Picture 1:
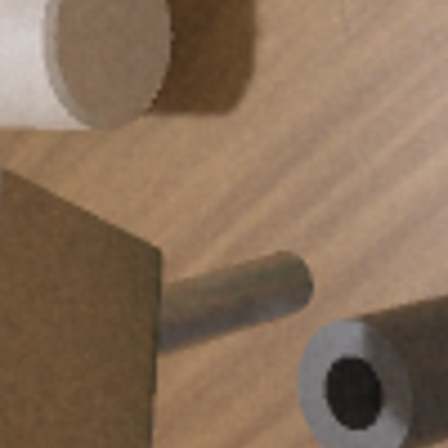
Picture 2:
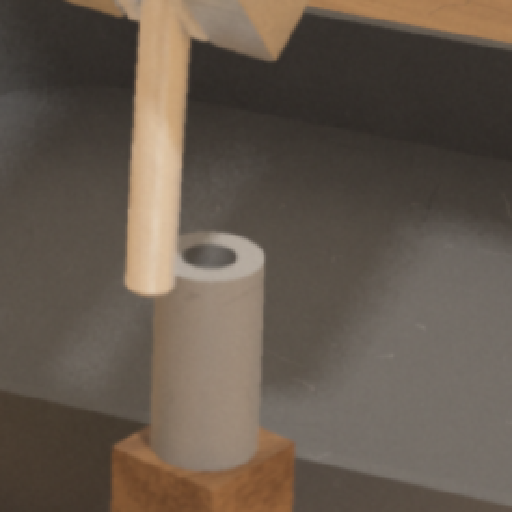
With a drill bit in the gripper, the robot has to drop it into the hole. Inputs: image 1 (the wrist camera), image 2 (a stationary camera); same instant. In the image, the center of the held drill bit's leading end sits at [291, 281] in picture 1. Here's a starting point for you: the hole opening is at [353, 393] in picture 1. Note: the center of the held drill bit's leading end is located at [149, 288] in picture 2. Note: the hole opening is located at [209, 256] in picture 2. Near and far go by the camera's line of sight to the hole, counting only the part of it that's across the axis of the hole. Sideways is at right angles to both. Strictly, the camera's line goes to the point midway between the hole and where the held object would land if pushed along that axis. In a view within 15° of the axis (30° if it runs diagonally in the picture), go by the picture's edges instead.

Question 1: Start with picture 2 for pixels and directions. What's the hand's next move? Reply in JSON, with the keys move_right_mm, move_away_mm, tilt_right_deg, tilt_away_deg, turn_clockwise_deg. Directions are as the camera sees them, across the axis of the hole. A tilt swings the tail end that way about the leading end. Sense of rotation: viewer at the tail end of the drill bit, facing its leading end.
{"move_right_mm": 5.9, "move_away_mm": 7.9, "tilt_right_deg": -2, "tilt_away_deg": -3, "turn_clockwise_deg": 0}
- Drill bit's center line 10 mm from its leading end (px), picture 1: [212, 305]
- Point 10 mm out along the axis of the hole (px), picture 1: [271, 416]
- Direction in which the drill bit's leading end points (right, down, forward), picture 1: [0.60, 0.04, 0.80]
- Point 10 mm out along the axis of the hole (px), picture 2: [212, 166]
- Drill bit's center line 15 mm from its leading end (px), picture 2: [157, 147]
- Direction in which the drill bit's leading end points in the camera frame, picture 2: [-0.05, 0.94, 0.33]
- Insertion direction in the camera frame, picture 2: [-0.02, 0.92, 0.38]
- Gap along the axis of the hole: 0.3 mm
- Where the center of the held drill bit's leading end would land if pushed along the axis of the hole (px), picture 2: [149, 290]
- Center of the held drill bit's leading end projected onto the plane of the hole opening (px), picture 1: [293, 280]
